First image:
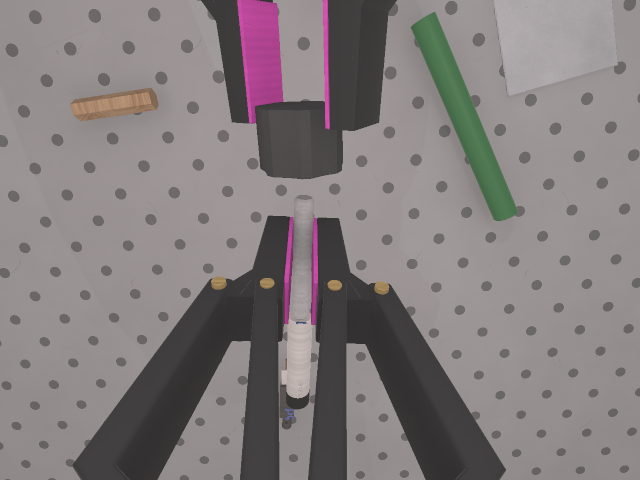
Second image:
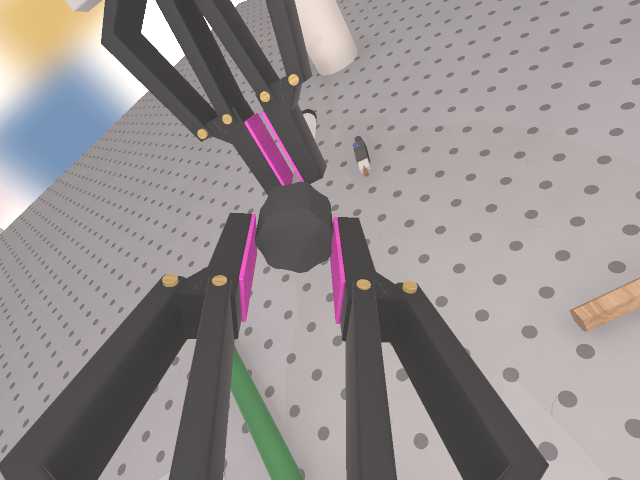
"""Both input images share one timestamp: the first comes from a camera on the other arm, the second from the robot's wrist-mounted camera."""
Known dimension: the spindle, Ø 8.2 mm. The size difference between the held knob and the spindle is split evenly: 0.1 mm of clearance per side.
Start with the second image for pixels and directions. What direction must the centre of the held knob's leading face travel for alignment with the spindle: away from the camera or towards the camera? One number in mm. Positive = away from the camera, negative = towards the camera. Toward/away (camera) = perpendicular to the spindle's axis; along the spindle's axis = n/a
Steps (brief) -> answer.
The second image: leading end at (296, 213), spindle at (297, 201)
The first image: leading end at (302, 167), spindle at (304, 197)
Let g be the gap along the axis, d the offset away from the second image's camera, and s the offset to the right in the second image
s ≈ 0.1 mm
In the second image it looks 5.4 mm out along the axis: 0.54 g + 0.84 d = 5.4
In the first image it looks 11.5 mm out along the axis: 0.95 g + 0.24 d + 0.18 s = 11.5
Solving: g = 12.5 mm, d = -1.6 mm
Answer: 1.6
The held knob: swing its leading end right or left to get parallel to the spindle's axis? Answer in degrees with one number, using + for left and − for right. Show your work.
Leading end at (296, 213)
20 mm back along its center line: (295, 237)
If it were straight, that would be at (292, 239)
The difference has a component of 2.3 px right
At about 2.37 px/mm, that's 2.3 / 2.37 = 1.0 mm
Its rear end leans asin(1.0 / 20) = 3° that way, so its leading end points left
Answer: -3
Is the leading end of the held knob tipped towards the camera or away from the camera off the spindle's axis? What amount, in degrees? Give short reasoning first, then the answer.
If it were straight, the held knob would be seen about 35° from end-on
It's seen about 31° from end-on
Its rear end leans 35 - 31 = 4° towards the camera, so its leading end points away from the camera
Answer: Away, 4°
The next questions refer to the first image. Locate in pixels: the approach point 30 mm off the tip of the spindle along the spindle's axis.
(306, 121)
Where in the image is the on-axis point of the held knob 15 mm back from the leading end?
(300, 128)
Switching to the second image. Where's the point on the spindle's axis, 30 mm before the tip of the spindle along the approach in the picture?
(292, 239)
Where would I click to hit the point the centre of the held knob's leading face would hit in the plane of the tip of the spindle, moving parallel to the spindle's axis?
(298, 198)
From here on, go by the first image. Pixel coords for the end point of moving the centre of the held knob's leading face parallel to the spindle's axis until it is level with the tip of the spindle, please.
(301, 198)
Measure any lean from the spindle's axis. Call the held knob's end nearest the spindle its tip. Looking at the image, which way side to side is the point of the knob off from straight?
Right
